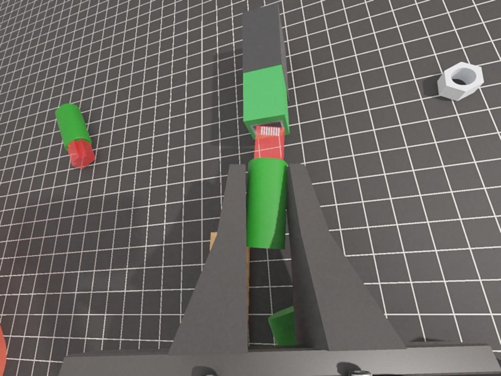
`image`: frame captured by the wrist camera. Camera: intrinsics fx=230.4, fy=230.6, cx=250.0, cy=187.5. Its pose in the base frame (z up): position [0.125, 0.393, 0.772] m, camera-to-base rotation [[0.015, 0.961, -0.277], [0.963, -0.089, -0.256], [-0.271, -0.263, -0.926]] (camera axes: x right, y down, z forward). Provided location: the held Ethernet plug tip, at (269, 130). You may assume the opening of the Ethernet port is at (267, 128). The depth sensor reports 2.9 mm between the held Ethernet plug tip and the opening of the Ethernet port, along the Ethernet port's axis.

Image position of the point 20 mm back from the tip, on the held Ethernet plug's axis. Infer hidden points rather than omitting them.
(267, 174)
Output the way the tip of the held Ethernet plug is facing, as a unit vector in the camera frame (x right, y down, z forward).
[0.07, -0.97, 0.25]
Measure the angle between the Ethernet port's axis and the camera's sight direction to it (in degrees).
60
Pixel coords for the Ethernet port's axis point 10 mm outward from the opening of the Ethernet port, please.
(268, 148)
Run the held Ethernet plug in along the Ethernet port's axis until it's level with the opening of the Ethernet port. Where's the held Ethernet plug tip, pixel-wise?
(269, 124)
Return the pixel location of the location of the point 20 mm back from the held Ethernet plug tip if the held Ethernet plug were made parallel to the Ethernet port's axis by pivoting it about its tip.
(271, 174)
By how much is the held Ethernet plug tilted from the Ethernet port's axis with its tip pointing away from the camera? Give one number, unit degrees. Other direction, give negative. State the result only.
-1
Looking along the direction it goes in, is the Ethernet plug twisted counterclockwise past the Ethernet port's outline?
No.
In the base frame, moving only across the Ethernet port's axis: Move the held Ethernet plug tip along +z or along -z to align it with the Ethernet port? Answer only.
-z
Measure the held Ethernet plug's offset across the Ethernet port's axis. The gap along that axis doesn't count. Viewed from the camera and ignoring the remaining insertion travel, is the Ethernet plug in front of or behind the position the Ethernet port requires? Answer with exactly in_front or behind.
in_front
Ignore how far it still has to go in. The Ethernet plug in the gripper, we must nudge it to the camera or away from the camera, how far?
Away from the camera, 3 mm.
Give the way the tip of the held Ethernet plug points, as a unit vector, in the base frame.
[-1.00, 0.09, 0.01]
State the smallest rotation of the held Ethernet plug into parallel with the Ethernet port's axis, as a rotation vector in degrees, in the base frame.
[0, -1, 5]
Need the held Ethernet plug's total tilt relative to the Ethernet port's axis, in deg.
5
